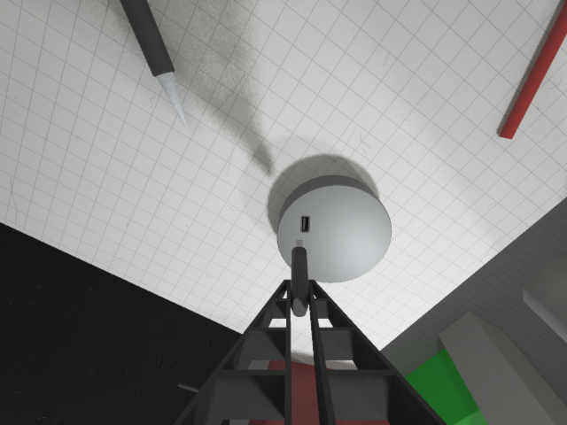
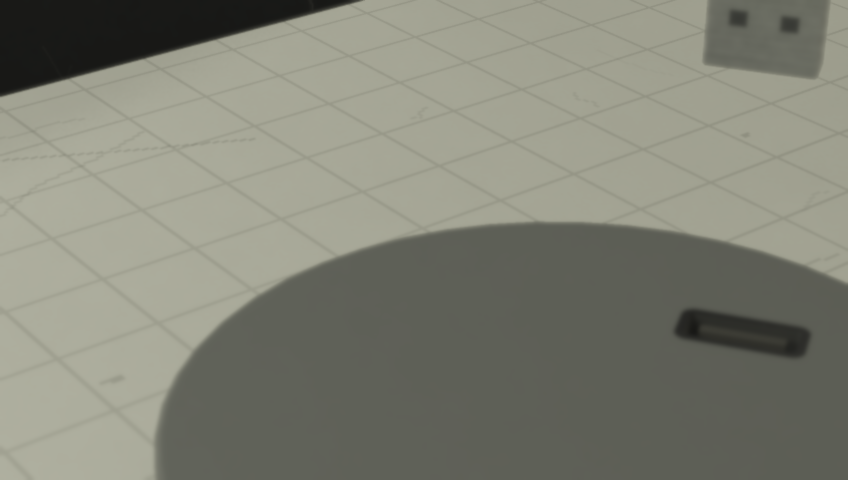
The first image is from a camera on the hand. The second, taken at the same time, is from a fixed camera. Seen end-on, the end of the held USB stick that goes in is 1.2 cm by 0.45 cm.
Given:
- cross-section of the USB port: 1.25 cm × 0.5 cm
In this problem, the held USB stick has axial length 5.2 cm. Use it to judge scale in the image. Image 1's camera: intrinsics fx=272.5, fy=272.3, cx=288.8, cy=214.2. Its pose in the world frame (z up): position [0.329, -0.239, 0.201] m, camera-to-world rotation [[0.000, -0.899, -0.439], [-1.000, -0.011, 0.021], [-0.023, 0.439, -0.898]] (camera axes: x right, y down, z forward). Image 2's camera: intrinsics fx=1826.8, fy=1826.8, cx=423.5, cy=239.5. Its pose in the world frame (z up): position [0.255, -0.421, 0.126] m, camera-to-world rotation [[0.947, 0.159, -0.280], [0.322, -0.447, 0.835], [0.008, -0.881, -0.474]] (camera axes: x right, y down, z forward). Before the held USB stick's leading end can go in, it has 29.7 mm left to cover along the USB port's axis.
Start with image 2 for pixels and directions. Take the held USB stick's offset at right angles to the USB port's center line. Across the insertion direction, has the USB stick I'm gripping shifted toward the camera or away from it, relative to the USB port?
It has shifted away from the camera.
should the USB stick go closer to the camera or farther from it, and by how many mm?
closer to the camera, 5 mm
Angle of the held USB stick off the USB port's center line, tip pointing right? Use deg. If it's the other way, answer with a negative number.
0
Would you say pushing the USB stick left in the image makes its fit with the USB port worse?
Yes
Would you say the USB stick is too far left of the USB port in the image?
Yes
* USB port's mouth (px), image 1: (305, 224)
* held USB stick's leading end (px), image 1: (298, 247)
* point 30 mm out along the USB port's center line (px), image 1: (306, 246)
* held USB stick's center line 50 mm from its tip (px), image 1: (299, 303)
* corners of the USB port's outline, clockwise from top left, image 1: (302, 216), (308, 216), (308, 231), (301, 231)
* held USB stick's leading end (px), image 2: (762, 64)
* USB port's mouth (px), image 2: (742, 333)
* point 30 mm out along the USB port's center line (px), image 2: (768, 82)
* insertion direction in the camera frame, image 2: [-0.01, 0.88, 0.47]
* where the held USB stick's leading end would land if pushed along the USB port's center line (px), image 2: (737, 308)
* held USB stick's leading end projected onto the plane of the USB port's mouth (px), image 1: (298, 225)
